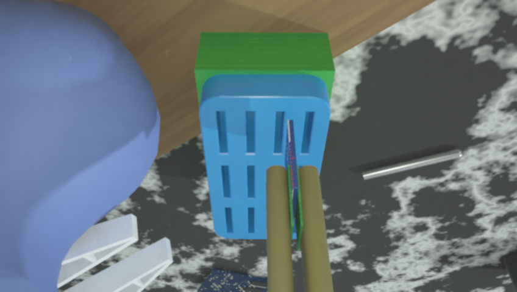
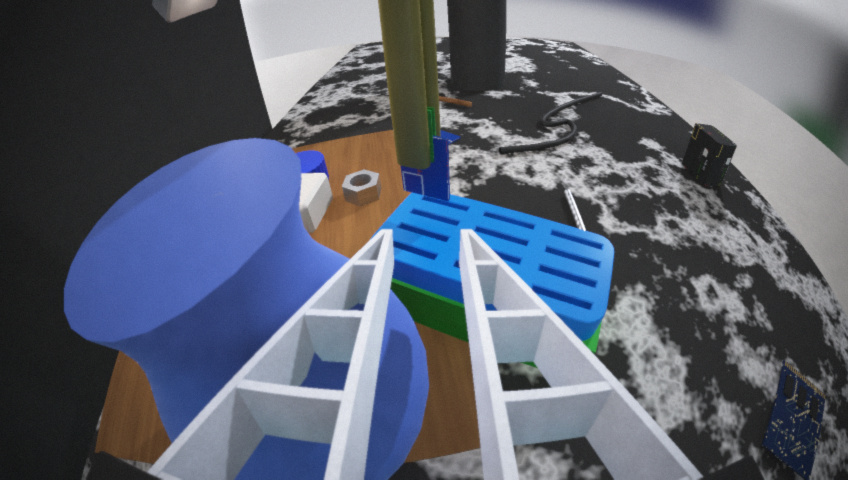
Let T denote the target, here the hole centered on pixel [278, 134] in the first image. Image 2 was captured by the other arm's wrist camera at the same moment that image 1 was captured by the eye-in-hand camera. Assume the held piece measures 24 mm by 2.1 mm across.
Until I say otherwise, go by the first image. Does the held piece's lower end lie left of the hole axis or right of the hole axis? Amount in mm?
right, 4 mm
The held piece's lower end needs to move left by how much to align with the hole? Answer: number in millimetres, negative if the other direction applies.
4
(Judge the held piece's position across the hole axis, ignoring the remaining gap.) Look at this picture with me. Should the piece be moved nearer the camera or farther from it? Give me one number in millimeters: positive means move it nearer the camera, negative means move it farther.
-5 mm
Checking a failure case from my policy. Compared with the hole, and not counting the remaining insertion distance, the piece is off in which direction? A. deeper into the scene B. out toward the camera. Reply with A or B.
B
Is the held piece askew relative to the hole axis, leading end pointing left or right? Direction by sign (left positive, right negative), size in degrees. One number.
0
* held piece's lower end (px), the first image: (288, 141)
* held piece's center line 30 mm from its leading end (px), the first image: (292, 204)
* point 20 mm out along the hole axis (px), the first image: (280, 171)
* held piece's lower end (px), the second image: (426, 194)
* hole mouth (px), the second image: (434, 216)
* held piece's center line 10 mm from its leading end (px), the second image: (424, 177)
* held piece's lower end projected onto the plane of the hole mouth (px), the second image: (427, 209)
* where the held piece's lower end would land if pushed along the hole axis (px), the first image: (287, 125)
